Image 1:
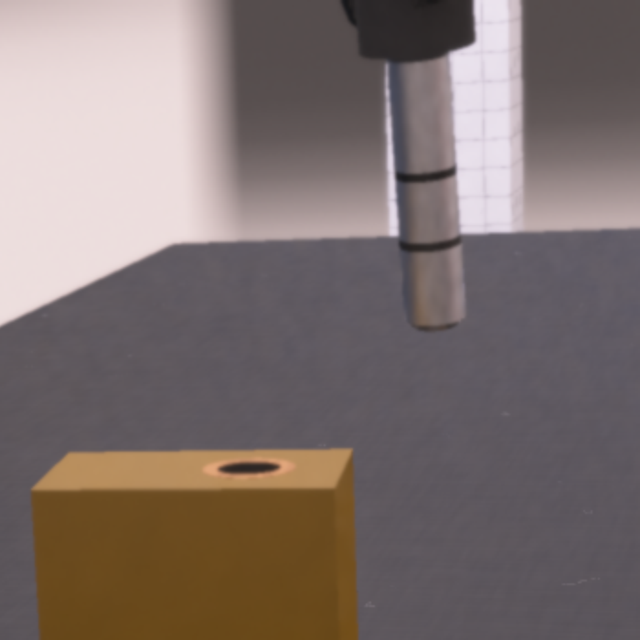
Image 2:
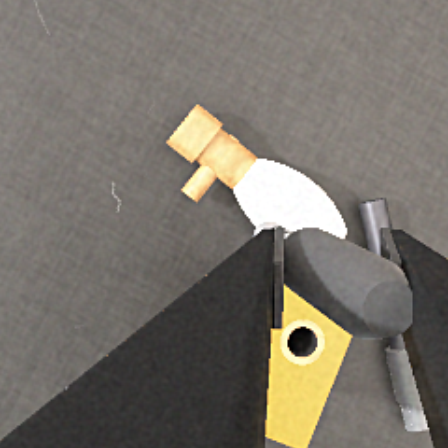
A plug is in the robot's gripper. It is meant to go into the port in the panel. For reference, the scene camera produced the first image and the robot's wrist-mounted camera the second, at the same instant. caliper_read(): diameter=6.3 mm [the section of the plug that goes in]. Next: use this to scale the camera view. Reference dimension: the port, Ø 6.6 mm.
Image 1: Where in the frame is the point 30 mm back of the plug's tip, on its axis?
(417, 47)
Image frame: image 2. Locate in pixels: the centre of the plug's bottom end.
(267, 236)
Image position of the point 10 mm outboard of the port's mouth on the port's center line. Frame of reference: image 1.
(245, 373)
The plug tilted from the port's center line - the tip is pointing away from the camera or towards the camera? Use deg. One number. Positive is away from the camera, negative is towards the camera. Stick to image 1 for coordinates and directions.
8
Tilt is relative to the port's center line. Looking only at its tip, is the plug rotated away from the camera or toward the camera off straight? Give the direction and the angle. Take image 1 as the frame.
Away from the camera, 8°
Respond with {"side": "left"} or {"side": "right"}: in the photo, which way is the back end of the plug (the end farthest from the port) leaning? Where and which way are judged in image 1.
{"side": "left"}
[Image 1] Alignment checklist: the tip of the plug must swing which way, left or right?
left
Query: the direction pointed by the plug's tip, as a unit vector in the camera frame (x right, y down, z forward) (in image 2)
[-0.27, -0.03, 0.96]
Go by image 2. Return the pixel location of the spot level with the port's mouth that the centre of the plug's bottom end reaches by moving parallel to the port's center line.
(261, 233)
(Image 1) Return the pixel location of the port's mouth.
(249, 468)
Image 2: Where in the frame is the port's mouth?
(302, 342)
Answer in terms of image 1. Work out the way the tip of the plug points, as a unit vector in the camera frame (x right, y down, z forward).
[0.16, 0.93, 0.33]
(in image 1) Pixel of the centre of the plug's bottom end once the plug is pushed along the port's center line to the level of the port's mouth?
(437, 433)
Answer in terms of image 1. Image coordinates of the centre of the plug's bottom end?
(435, 325)
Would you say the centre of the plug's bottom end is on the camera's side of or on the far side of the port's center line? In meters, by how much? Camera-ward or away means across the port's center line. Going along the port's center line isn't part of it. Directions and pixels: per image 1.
far side, 0.0153 m
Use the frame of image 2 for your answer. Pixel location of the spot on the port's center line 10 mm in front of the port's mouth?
(310, 350)
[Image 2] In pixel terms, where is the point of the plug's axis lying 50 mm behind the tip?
(346, 282)
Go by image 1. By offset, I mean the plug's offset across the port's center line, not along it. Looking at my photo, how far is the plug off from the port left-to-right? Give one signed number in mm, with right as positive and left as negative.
+19.5 mm
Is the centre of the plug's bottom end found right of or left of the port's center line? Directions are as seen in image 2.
left
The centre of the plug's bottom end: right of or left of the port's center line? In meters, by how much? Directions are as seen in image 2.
left, 0.0089 m
